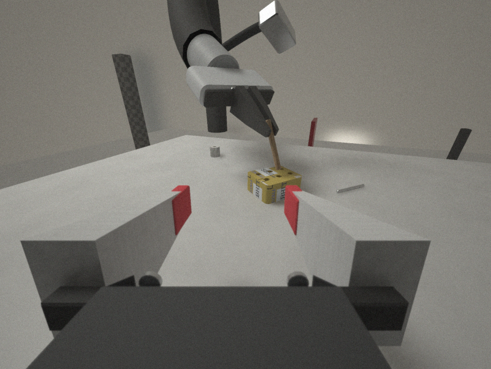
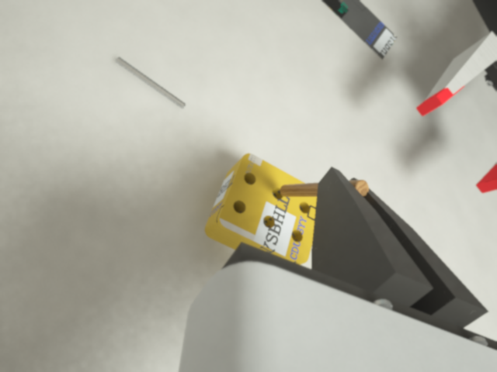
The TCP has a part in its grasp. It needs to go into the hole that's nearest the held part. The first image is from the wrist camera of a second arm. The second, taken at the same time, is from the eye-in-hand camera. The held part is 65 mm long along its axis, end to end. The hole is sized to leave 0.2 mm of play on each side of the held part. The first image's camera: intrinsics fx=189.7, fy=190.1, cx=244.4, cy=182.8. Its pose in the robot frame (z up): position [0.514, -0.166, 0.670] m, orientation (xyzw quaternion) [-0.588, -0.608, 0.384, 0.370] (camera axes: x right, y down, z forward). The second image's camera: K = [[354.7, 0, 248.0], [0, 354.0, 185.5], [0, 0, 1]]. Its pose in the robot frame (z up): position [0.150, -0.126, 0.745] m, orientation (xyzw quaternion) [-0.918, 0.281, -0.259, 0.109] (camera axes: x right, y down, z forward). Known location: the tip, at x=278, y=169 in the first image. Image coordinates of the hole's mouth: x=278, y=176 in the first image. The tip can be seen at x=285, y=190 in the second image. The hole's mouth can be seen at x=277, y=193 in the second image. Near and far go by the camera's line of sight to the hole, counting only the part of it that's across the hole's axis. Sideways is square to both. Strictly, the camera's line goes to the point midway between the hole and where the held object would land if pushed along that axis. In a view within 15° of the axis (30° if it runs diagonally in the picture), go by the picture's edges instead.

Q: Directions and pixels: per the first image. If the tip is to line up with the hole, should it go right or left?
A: right
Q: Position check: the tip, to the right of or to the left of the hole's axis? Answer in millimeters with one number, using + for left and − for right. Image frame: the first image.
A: 1.2
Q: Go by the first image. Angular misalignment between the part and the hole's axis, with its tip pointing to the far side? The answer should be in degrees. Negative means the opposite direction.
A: -9
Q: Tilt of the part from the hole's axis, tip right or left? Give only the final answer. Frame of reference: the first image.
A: right
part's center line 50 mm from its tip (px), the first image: x=270, y=131
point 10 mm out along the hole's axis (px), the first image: x=279, y=169
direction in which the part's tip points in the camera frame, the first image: [0.26, 0.94, 0.23]
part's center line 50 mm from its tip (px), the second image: x=340, y=189
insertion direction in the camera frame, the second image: [-0.41, 0.34, 0.84]
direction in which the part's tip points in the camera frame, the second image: [-0.41, 0.03, 0.91]
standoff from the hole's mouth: 9.3 mm
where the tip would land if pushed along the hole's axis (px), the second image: x=277, y=195
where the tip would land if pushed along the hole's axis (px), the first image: x=278, y=175
